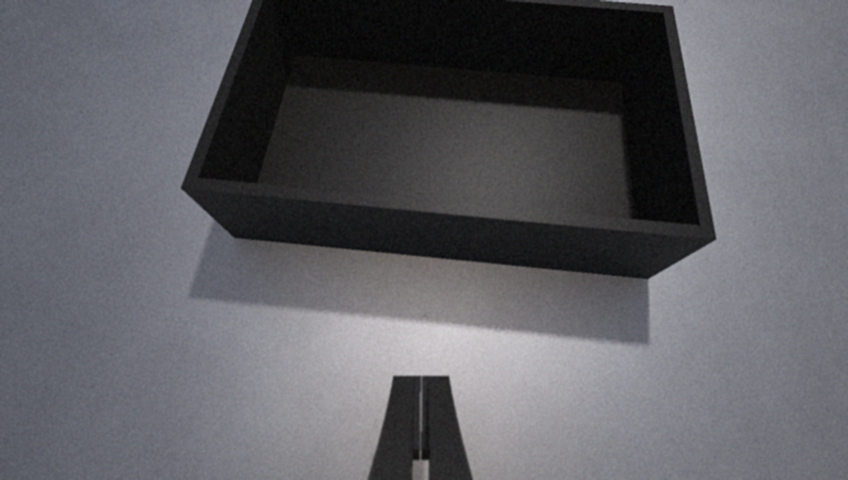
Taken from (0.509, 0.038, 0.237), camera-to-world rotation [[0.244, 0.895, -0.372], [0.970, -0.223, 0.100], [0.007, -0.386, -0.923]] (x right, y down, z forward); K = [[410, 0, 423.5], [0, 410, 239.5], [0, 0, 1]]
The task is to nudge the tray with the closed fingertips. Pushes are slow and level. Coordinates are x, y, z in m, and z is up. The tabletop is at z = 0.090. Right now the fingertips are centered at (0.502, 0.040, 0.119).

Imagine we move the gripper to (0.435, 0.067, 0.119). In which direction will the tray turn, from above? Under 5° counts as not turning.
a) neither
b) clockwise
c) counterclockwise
a
